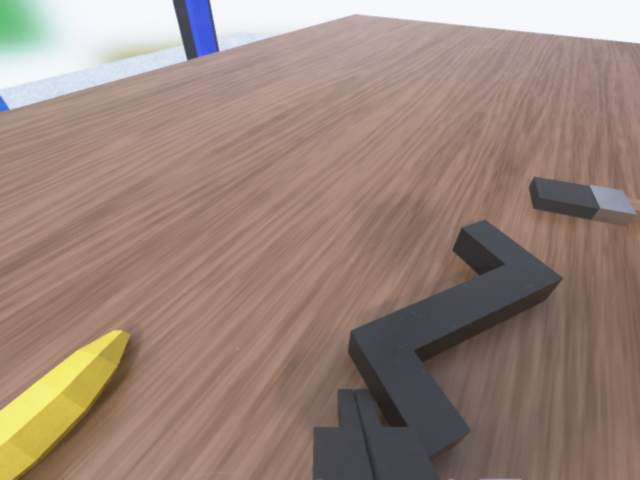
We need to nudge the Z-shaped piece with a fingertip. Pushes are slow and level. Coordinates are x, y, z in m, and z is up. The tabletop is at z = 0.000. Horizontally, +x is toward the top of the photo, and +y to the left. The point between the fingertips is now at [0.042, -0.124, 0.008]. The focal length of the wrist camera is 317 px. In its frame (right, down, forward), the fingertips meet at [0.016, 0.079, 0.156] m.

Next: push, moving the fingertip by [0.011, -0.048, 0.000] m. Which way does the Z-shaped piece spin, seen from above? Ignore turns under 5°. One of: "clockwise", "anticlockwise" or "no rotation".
anticlockwise

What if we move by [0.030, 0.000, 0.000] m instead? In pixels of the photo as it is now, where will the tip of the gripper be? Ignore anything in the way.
[349, 343]

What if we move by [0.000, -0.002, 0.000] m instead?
[357, 398]

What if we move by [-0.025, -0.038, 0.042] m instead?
[477, 429]

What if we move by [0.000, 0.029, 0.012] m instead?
[293, 389]

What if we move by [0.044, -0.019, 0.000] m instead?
[379, 321]
